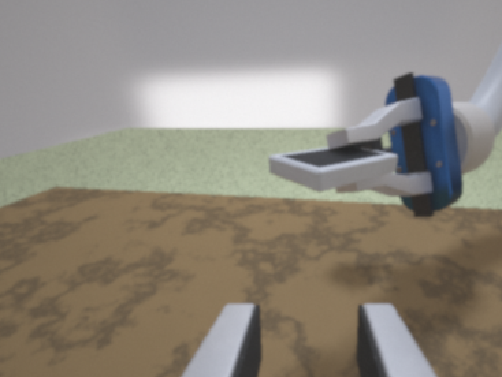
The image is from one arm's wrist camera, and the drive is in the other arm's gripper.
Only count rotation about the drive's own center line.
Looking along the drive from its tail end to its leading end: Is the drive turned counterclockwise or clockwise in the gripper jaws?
Counterclockwise

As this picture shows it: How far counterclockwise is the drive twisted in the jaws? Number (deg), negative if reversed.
-19

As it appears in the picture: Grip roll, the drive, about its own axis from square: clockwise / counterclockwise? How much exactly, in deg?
Clockwise, 19°

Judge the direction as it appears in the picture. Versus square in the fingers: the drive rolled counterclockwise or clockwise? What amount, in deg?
Clockwise, 19°
